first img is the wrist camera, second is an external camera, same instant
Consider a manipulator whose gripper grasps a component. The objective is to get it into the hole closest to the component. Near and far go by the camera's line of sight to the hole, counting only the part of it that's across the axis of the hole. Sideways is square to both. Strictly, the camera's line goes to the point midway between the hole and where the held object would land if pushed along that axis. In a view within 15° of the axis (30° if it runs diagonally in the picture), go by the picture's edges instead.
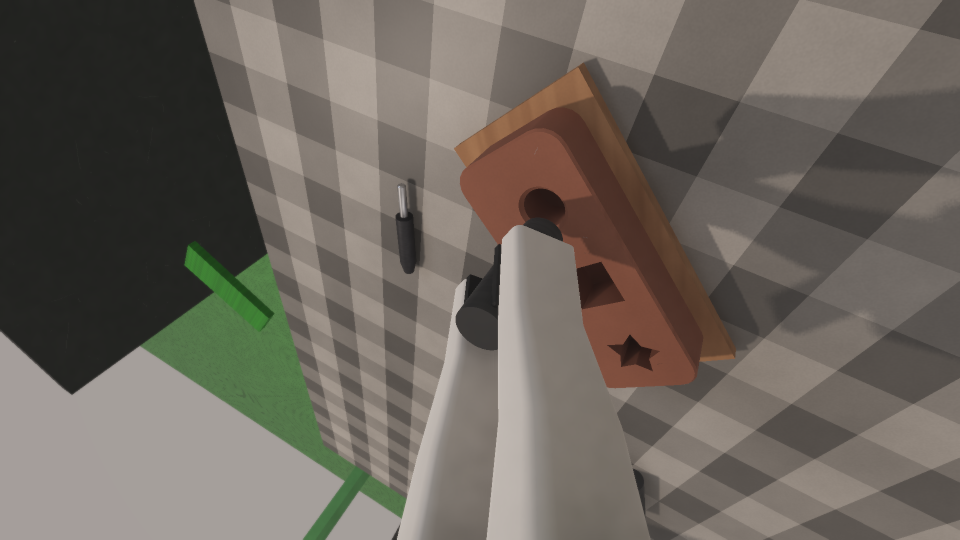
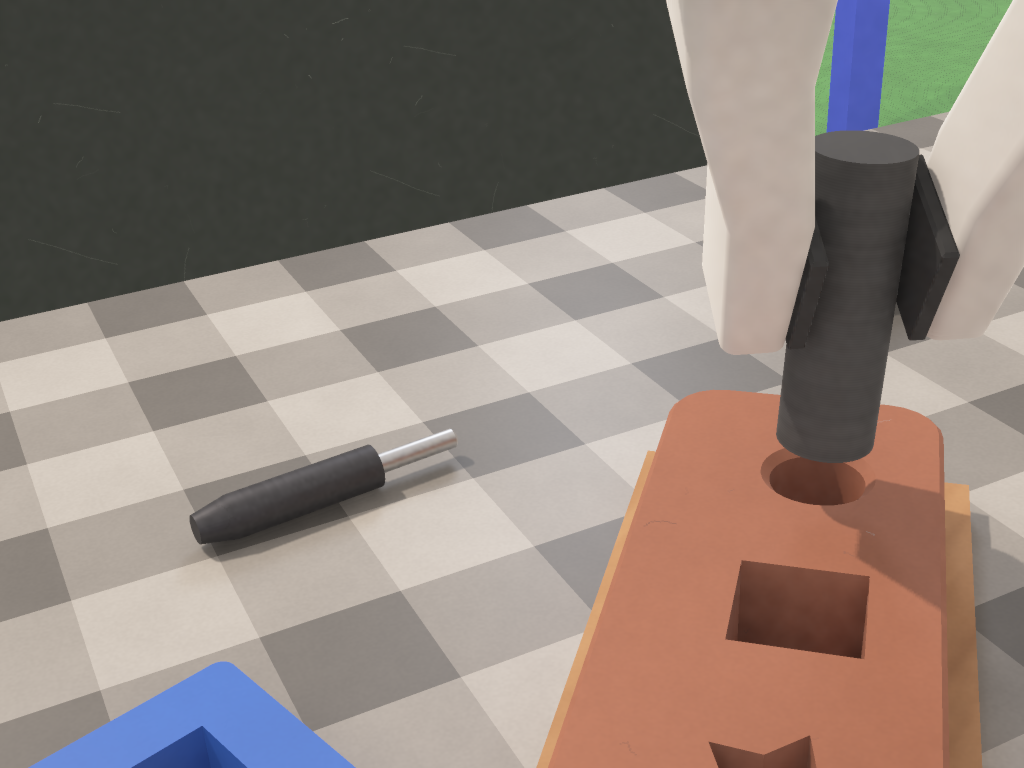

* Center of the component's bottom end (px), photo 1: (541, 237)
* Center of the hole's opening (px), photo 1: (542, 210)
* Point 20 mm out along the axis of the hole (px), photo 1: (519, 242)
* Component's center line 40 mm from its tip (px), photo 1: (490, 314)
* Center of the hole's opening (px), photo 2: (817, 473)
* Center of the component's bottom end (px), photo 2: (824, 437)
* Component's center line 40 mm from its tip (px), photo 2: (858, 187)
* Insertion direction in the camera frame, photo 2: [0.04, 0.88, 0.48]
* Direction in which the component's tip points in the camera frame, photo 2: [0.00, 0.88, 0.47]
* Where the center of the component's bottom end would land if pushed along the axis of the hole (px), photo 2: (820, 491)
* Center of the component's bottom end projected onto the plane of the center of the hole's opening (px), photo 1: (551, 221)

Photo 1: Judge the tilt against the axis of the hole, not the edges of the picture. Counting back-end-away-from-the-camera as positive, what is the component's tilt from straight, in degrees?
-3 degrees

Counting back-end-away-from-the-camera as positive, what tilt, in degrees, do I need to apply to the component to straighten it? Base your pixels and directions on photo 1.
3 degrees

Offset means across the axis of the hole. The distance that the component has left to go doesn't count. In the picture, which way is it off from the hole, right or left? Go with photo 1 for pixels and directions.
right

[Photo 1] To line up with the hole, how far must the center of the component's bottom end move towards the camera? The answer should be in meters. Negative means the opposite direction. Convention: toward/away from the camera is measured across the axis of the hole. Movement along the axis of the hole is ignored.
0.002

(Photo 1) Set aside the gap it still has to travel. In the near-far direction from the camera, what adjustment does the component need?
Move it nearer the camera.

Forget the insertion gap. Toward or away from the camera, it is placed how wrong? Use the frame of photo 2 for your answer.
Too much toward the camera

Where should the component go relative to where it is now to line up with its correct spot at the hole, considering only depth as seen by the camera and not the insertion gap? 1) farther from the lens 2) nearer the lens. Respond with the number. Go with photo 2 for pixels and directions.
1

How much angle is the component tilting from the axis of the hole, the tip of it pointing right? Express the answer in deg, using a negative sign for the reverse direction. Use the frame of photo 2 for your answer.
-2

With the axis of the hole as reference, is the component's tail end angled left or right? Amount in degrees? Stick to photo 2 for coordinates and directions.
Right, 2°

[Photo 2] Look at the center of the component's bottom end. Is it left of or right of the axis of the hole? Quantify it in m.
Right, 0.001 m
